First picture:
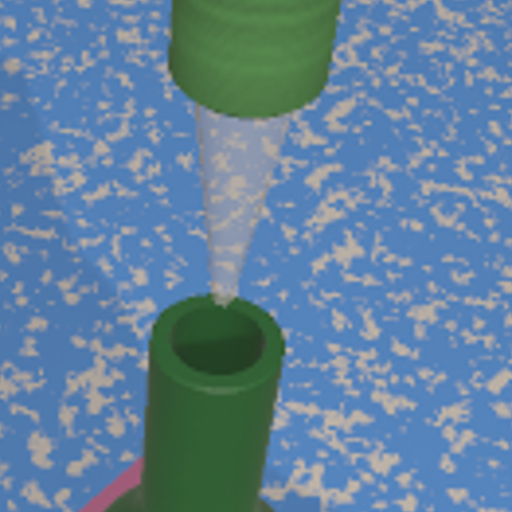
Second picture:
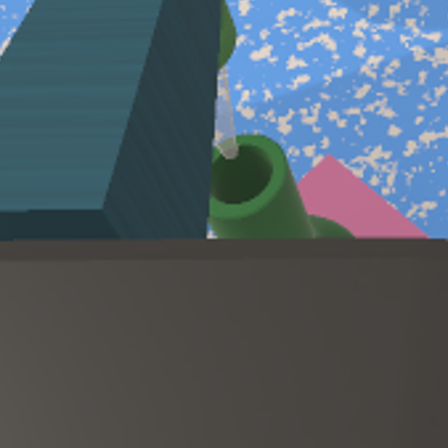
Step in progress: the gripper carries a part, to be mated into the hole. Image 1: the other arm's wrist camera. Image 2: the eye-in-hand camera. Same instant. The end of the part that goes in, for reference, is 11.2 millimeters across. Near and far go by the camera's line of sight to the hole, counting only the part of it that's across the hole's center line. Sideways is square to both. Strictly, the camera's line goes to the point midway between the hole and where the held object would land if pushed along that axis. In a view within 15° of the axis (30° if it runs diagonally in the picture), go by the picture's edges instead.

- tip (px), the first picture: (222, 299)
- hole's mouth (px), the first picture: (217, 340)
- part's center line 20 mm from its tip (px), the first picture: (237, 164)
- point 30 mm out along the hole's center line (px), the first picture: (241, 141)
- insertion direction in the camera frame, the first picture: [-0.03, 0.59, 0.81]
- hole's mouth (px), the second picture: (240, 173)
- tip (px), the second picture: (231, 153)
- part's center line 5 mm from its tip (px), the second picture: (224, 138)
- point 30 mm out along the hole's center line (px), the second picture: (198, 79)
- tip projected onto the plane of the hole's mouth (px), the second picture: (239, 173)
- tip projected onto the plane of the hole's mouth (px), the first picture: (217, 340)
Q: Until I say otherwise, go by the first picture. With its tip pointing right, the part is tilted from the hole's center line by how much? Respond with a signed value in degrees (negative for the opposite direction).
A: 0
